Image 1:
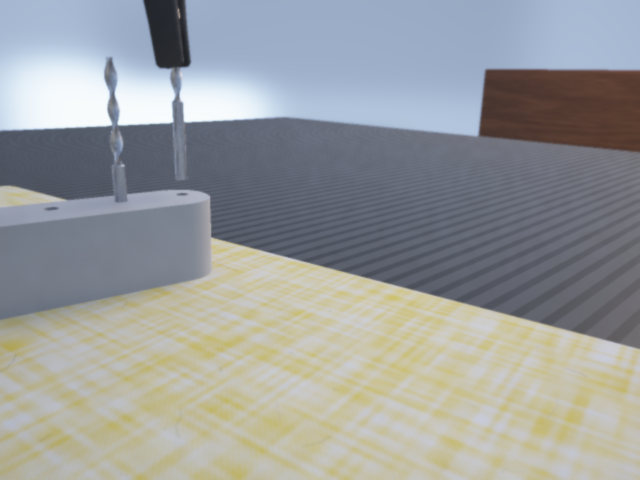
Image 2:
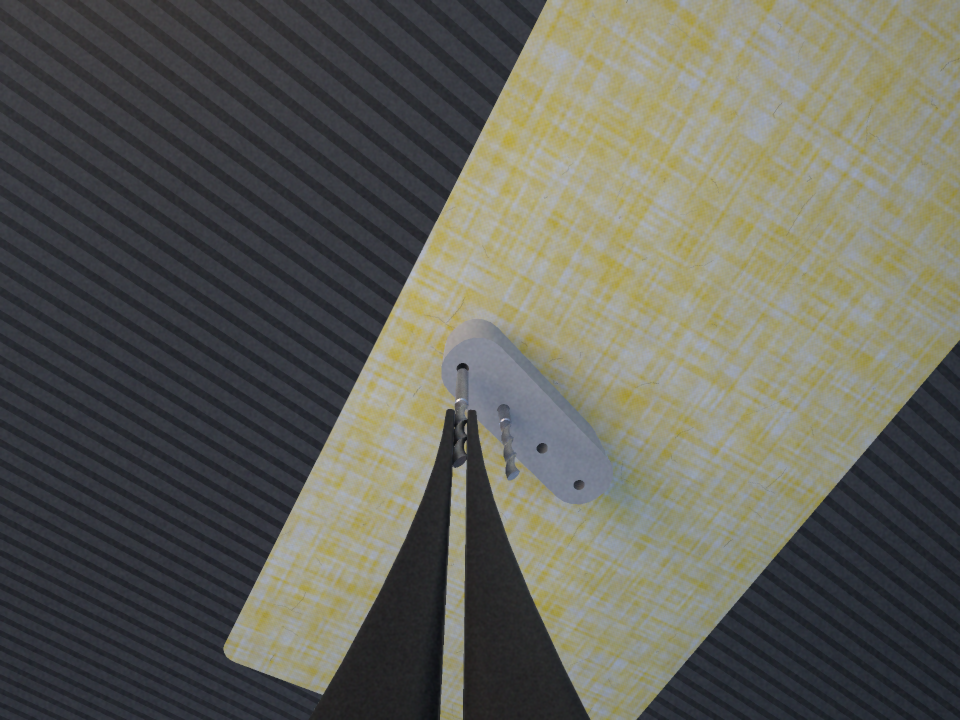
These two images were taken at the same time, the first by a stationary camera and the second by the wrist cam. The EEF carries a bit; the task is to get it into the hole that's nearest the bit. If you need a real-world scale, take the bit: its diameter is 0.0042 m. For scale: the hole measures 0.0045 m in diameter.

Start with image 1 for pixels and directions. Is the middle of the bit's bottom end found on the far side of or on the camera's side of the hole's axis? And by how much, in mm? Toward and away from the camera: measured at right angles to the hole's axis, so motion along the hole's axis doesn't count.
0.1 mm to the camera's side

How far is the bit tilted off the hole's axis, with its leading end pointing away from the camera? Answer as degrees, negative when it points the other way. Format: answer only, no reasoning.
0
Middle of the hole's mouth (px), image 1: [182, 194]
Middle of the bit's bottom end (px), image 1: [181, 180]
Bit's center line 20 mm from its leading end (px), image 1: [178, 124]
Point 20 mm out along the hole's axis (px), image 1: [179, 139]
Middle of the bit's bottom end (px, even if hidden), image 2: [462, 373]
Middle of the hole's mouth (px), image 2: [462, 368]
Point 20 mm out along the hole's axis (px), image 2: [461, 388]
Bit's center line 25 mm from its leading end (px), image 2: [461, 400]
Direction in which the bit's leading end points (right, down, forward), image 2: [-0.02, -0.31, 0.95]
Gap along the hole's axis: 5.3 mm
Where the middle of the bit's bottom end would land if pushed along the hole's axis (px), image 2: [462, 368]
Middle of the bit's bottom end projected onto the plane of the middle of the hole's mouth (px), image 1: [182, 194]

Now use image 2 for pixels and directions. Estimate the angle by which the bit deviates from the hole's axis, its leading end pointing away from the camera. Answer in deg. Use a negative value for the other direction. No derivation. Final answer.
0
